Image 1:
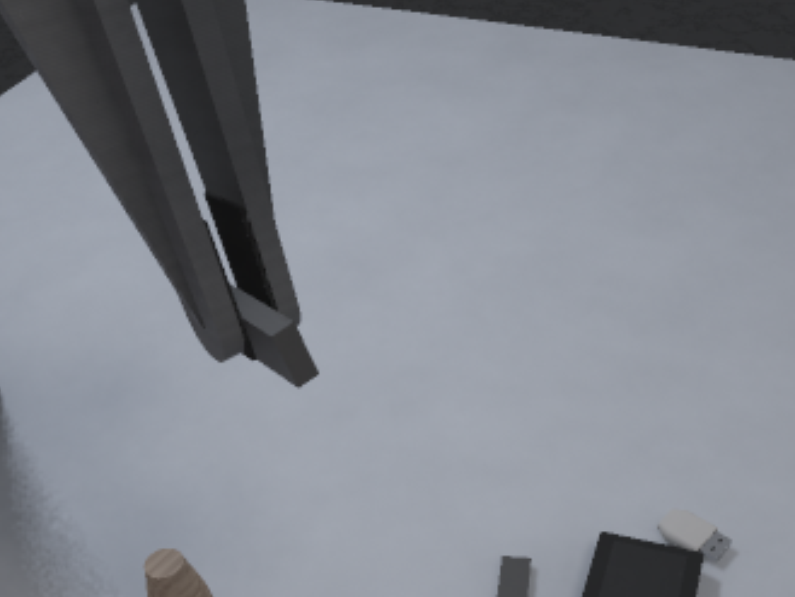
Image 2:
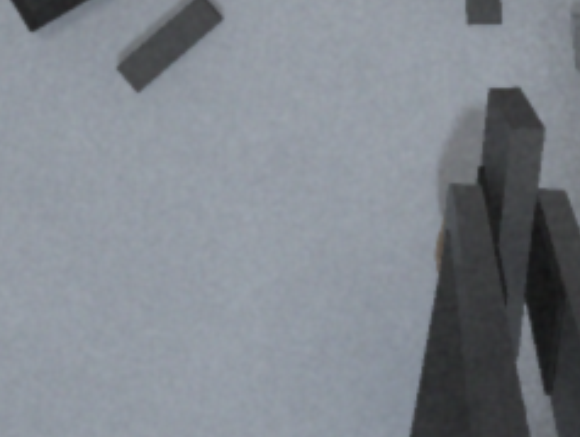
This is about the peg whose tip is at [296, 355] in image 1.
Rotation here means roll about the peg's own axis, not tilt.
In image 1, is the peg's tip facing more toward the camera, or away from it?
toward
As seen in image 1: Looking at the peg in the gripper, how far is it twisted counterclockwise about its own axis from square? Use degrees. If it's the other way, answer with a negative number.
8.9
